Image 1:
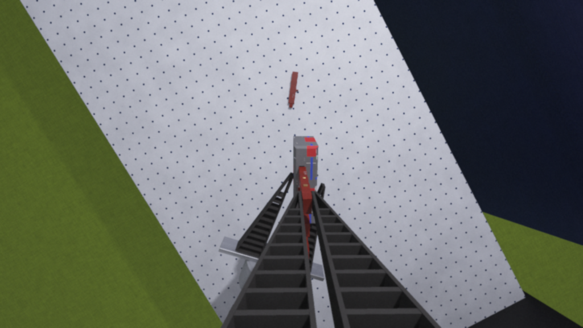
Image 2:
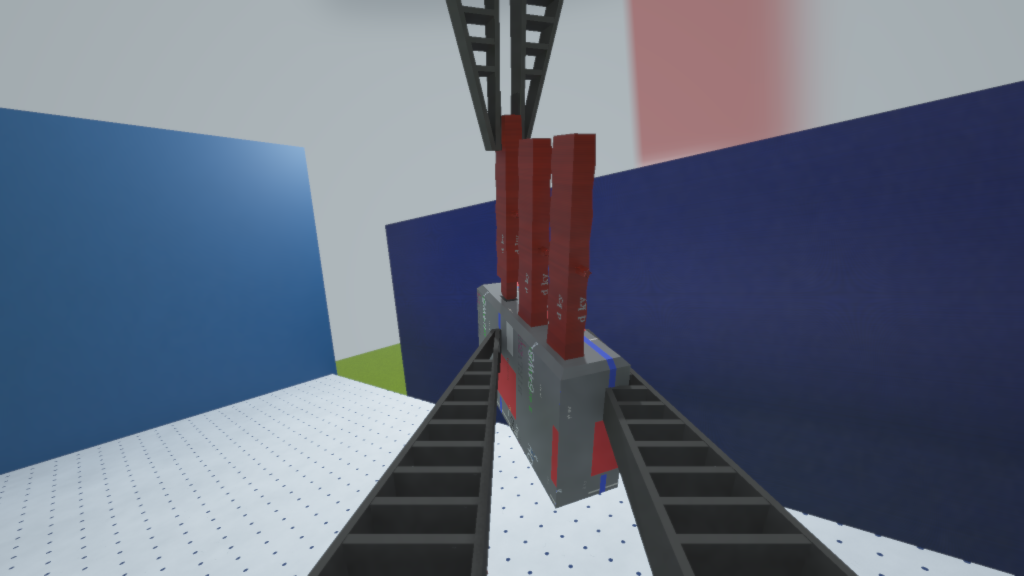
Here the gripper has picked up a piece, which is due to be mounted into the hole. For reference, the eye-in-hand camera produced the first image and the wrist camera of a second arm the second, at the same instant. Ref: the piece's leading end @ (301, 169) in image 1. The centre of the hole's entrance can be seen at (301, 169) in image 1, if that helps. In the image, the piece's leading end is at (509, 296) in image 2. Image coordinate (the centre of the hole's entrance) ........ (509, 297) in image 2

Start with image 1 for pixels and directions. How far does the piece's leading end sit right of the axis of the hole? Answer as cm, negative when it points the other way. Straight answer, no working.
0.00
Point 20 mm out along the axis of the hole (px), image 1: (302, 177)
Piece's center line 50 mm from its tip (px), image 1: (305, 192)
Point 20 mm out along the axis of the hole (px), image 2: (508, 252)
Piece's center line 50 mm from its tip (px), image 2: (508, 177)
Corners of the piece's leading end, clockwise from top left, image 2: (502, 295), (511, 294), (515, 298), (507, 299)
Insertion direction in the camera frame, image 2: [0.01, 0.95, 0.32]
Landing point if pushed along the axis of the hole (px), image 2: (509, 297)
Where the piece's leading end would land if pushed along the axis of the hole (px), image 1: (301, 169)
